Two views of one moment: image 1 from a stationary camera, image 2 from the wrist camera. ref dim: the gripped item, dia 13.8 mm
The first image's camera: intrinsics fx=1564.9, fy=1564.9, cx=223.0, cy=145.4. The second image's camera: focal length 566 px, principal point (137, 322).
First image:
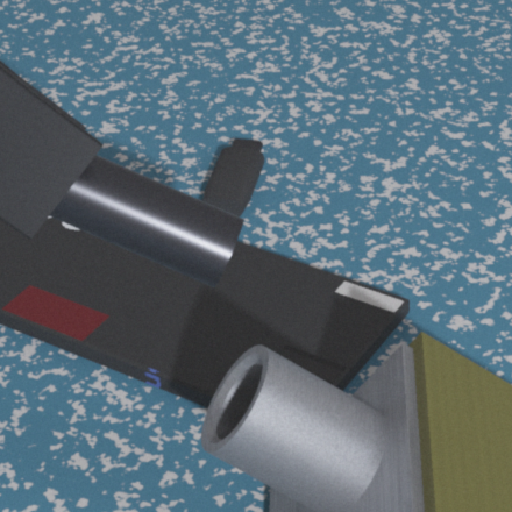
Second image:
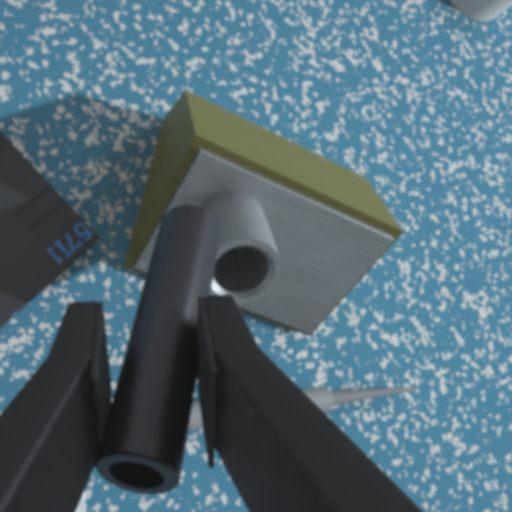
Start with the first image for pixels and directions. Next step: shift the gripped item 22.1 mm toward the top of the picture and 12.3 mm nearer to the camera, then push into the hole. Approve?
No. That move goes the wrong way. Swing the gripped item's rear end 6° toward the top of the picture and 13° nearer to the camera, pivoting on its tip. Shift the gripped item 22.1 mm toward the bottom of the picture and 12.3 mm nearer to the camera. Then slide it straight in.
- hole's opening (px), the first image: (234, 398)
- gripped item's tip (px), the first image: (229, 253)
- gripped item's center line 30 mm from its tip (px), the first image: (79, 188)
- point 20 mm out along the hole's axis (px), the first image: (139, 344)
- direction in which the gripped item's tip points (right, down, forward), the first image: [0.92, 0.40, 0.03]
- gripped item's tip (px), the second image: (189, 229)
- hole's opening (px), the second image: (241, 273)
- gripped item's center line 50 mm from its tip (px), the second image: (149, 415)
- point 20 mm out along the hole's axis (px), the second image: (254, 322)
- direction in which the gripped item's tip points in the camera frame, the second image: [0.20, -0.74, 0.64]
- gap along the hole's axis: 10.4 mm
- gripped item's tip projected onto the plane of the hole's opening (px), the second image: (186, 206)
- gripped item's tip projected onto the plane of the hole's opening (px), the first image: (275, 280)
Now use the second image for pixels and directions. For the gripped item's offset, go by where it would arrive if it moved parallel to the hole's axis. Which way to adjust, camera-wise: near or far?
Far.
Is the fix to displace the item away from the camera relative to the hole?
Yes
